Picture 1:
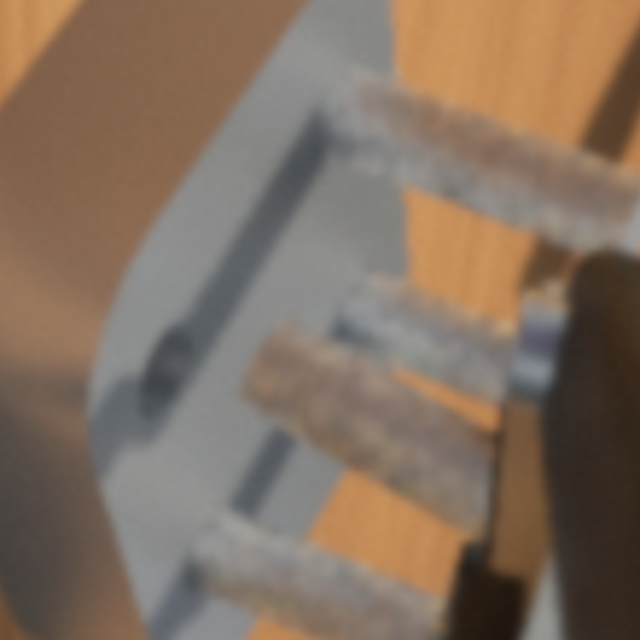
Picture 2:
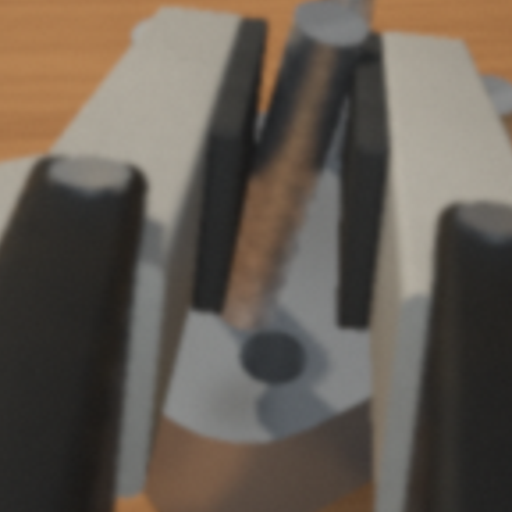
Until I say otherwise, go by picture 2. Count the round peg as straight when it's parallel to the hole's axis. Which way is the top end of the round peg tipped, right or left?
It's tipped right.

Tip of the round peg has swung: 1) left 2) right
1

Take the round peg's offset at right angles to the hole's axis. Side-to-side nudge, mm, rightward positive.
3.3 mm

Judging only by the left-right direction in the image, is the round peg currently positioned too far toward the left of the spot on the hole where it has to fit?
Yes
